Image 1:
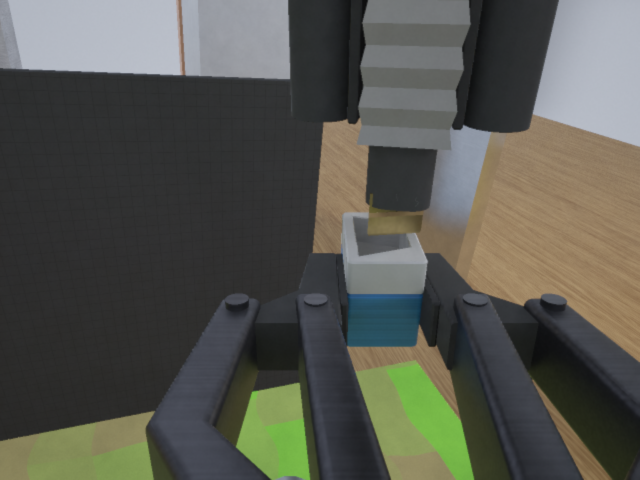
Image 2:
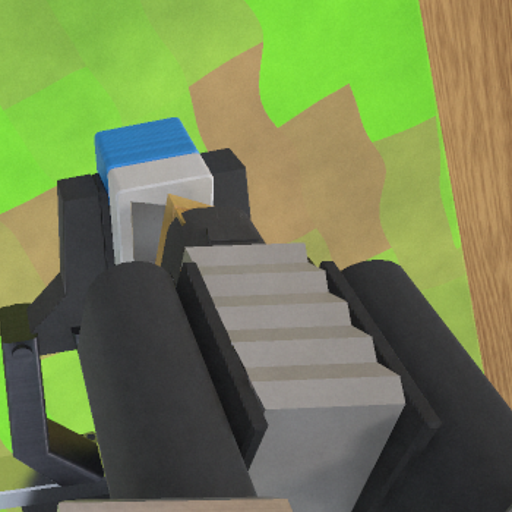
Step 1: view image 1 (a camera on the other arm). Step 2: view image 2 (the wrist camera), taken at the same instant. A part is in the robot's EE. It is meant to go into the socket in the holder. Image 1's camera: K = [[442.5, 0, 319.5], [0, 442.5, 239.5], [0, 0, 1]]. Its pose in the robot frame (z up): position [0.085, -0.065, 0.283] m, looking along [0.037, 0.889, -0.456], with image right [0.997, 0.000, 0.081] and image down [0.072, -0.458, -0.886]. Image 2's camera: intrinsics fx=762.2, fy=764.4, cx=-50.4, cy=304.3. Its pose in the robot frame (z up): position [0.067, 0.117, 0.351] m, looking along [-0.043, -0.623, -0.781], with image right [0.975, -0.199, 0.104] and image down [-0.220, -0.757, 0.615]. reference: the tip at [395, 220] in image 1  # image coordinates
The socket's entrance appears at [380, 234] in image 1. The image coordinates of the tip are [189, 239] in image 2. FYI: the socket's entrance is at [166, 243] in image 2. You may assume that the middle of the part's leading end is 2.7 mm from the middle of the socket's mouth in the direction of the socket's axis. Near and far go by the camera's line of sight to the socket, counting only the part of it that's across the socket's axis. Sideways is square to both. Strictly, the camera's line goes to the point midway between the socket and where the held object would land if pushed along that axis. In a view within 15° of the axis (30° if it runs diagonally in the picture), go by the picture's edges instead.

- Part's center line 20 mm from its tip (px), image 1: [403, 136]
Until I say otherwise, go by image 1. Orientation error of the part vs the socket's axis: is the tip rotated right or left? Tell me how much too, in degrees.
1° left
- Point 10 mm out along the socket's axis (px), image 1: [383, 194]
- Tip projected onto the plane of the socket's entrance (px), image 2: [185, 231]
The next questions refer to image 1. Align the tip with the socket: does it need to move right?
No
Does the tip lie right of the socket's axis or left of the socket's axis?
Right
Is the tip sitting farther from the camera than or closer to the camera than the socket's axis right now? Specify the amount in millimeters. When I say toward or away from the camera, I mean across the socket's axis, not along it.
2.7 mm farther
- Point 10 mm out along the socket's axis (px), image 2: [180, 276]
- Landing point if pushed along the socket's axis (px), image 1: [394, 230]
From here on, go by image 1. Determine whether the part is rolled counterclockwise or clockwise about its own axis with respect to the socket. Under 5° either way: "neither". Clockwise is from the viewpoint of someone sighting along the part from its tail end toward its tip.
Clockwise
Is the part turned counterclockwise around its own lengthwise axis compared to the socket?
No
